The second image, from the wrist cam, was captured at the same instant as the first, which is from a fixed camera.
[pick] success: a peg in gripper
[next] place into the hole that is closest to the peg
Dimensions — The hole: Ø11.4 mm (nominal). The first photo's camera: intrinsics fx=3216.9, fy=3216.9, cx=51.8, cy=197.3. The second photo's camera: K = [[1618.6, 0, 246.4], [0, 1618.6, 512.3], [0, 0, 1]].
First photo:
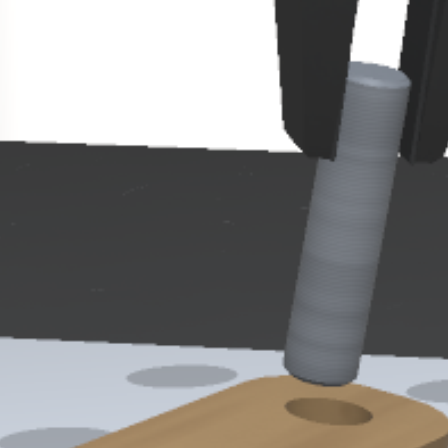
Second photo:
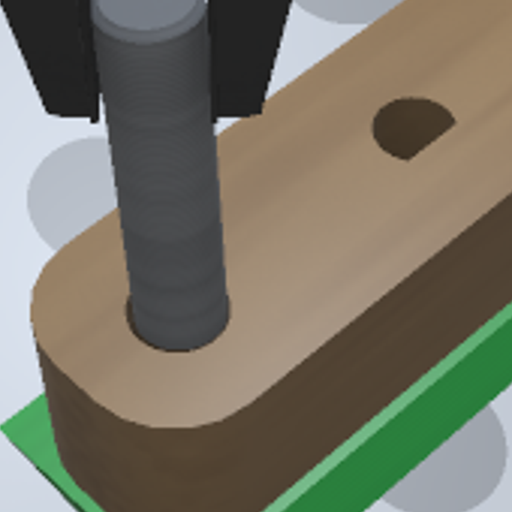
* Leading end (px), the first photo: (319, 374)
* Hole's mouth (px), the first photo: (328, 411)
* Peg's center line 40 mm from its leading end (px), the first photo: (371, 80)
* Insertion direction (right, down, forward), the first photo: [-0.10, 0.97, 0.24]
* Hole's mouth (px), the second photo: (178, 309)
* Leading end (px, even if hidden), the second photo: (181, 318)
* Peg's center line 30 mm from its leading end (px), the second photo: (158, 99)
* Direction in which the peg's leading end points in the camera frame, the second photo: [0.04, 0.55, 0.83]
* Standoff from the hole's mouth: 3.7 mm
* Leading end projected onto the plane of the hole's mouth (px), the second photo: (182, 338)
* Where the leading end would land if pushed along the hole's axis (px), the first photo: (315, 401)

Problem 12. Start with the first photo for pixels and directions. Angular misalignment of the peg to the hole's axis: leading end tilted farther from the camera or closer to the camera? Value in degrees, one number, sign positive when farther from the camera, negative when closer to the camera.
2.9

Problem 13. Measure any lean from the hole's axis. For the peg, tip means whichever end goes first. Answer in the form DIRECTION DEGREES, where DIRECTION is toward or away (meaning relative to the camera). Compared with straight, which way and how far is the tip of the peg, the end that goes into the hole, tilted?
away 2.9

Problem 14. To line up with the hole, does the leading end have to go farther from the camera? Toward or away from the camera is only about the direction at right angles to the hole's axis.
No

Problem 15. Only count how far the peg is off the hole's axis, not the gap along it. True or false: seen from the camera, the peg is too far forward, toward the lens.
False

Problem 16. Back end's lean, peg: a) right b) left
a

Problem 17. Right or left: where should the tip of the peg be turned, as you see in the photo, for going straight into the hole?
right

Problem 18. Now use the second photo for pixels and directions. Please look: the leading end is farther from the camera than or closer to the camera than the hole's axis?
Closer

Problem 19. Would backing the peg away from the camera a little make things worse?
No
